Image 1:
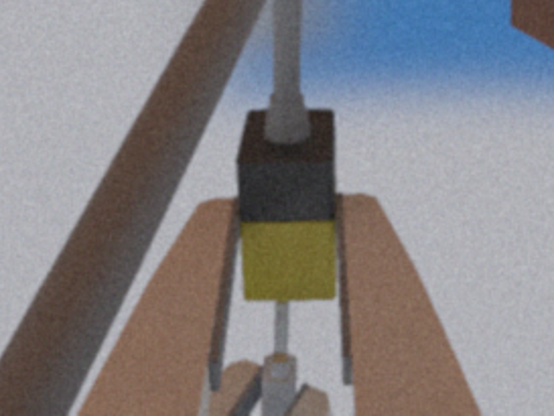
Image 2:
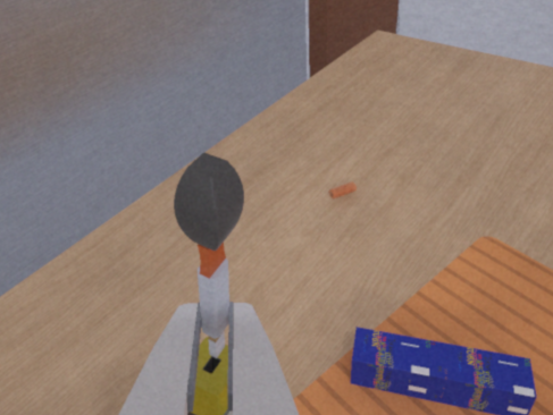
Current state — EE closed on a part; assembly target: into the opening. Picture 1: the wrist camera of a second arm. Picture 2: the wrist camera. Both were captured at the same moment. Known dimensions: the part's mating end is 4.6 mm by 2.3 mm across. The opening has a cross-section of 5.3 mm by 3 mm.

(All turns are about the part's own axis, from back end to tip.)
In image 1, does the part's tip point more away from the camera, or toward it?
toward
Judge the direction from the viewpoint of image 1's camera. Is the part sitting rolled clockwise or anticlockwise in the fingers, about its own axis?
anticlockwise
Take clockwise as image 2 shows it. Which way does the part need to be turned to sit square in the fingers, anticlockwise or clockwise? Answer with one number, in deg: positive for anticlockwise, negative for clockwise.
31.2
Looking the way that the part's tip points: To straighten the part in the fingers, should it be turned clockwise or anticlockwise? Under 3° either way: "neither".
anticlockwise
